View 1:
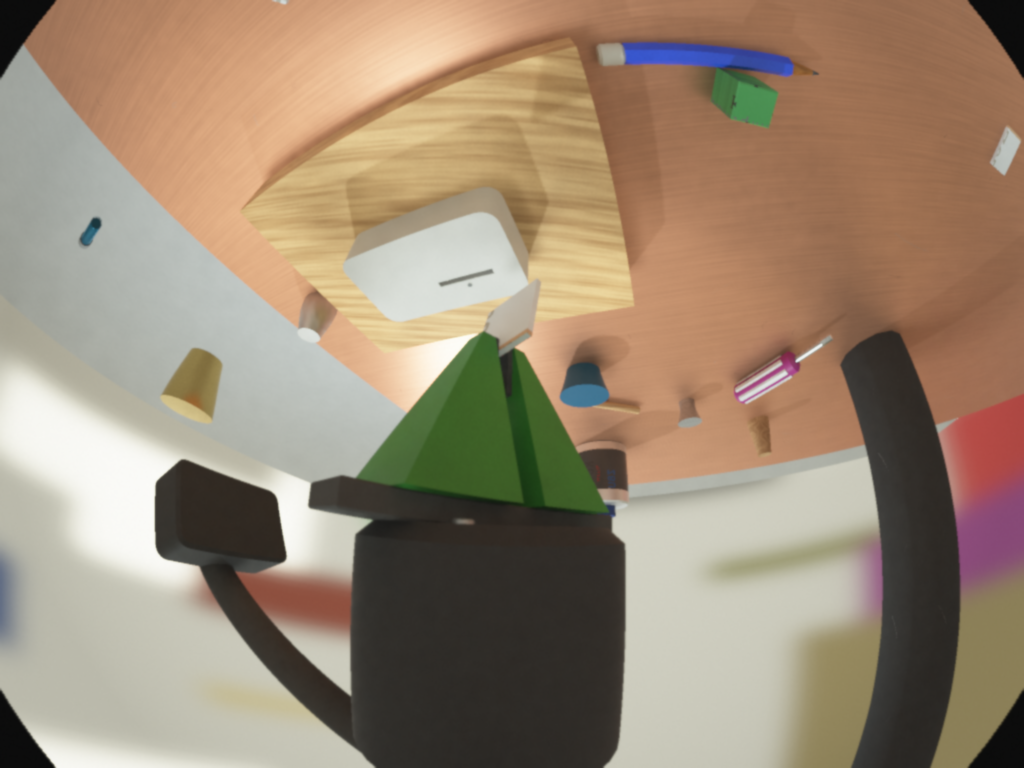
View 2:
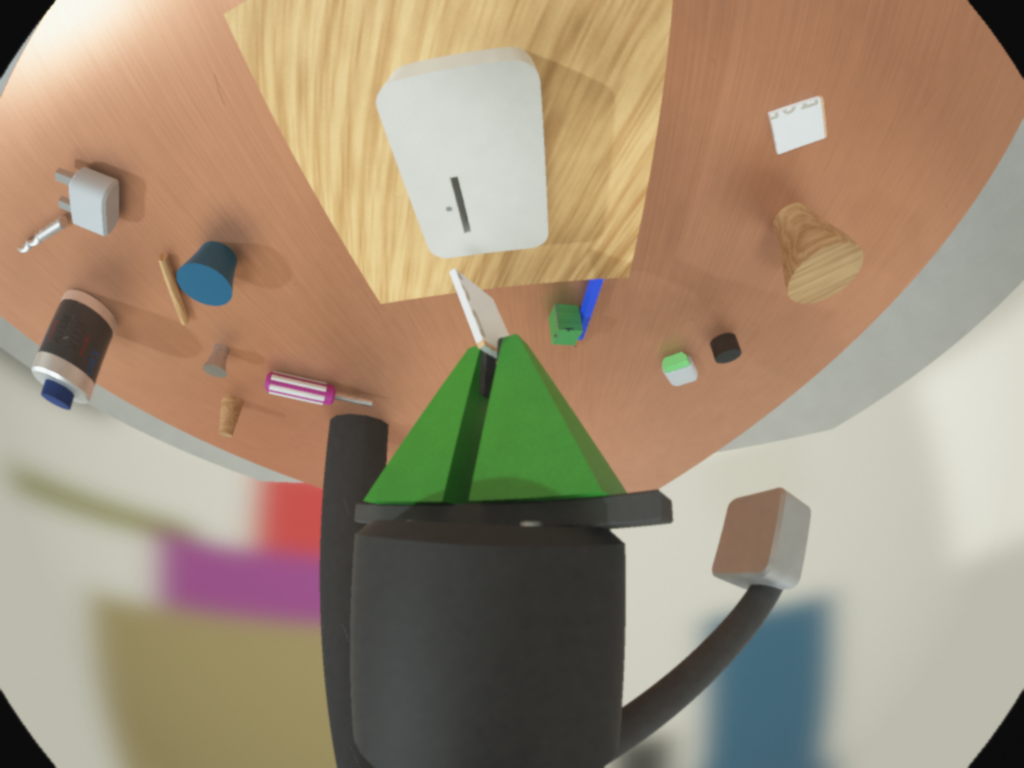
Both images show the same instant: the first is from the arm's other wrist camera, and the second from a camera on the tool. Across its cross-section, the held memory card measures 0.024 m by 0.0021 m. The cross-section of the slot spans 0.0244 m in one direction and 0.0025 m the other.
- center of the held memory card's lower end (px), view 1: [514, 297]
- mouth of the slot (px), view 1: [465, 278]
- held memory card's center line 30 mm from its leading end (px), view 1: [500, 349]
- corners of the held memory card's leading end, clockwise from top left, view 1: [488, 312], [537, 277], [541, 281], [492, 316]
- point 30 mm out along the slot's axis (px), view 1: [455, 336]
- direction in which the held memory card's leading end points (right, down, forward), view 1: [0.14, -0.69, 0.71]
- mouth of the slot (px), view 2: [461, 206]
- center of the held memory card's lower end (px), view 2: [472, 285]
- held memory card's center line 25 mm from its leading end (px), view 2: [495, 341]
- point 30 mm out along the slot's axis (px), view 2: [457, 270]
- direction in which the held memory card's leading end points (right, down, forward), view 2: [-0.35, -0.83, 0.43]
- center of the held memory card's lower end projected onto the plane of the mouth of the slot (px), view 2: [472, 251]
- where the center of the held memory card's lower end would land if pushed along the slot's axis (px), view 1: [515, 265]
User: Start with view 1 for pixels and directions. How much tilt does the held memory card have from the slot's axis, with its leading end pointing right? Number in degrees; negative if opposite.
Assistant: 8
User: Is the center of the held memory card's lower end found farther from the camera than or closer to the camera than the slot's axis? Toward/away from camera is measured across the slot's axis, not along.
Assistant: closer
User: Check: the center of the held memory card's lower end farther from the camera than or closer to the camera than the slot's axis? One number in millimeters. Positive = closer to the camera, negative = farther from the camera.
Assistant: 10
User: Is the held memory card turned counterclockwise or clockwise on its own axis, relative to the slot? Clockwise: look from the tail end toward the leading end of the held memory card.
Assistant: counterclockwise
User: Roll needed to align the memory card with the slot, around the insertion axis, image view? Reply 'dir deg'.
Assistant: cw 25
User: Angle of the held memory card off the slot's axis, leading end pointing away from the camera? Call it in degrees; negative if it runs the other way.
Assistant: 15
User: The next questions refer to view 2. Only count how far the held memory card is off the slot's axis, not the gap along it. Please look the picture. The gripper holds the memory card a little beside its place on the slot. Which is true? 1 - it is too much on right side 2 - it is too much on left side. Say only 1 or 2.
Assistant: 1
